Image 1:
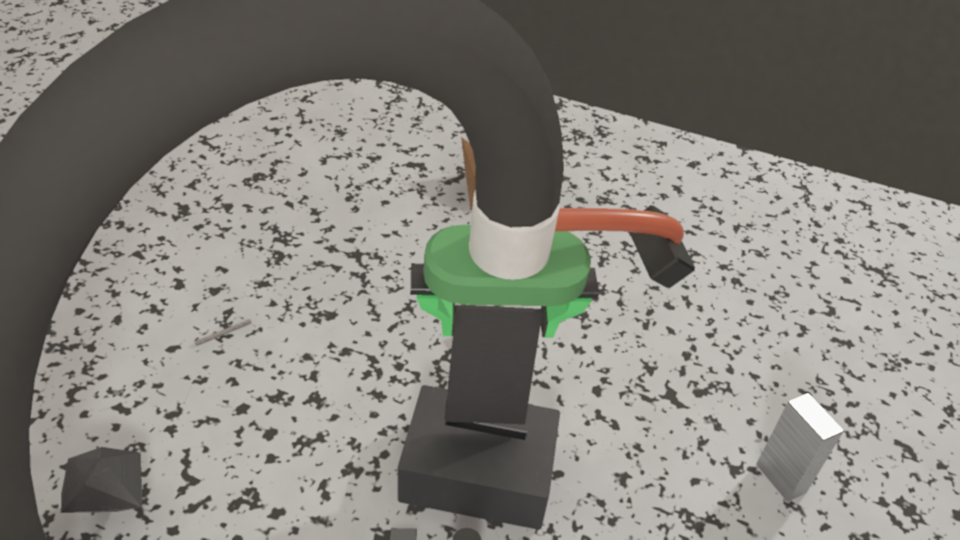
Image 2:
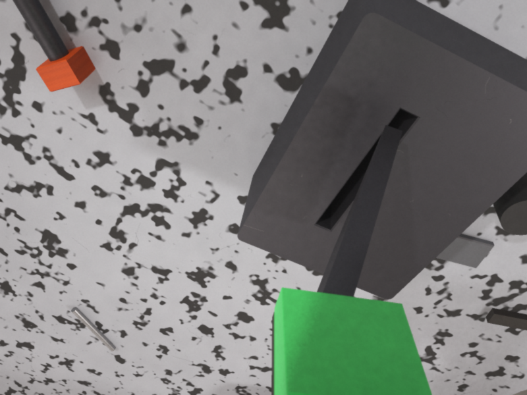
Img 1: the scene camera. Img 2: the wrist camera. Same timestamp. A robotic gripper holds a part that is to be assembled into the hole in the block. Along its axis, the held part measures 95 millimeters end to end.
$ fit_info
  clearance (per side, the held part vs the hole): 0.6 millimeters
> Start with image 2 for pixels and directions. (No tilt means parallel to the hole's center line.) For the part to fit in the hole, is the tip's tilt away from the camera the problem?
Yes

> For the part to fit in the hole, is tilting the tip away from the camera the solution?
No

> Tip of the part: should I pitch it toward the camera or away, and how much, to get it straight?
Toward, 7°

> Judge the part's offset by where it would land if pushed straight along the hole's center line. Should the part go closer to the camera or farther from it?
Closer

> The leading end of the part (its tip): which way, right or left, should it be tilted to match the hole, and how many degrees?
Left, 12°

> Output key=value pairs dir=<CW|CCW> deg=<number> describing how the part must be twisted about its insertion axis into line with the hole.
dir=CW deg=13

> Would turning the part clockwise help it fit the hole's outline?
Yes.

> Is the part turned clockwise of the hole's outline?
No.
